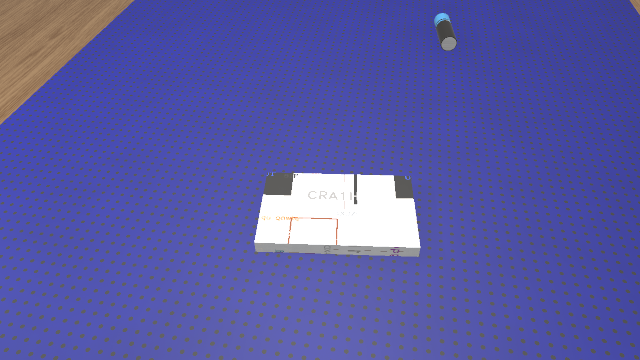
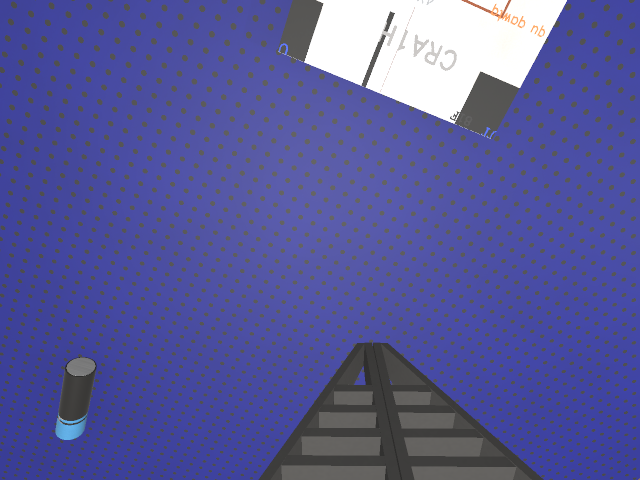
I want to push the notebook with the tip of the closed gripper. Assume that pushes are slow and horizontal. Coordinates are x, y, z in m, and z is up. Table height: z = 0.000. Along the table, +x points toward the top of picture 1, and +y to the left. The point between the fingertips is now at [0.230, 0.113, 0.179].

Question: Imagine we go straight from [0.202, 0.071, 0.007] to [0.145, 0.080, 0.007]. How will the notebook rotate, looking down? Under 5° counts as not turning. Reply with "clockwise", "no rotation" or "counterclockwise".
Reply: clockwise
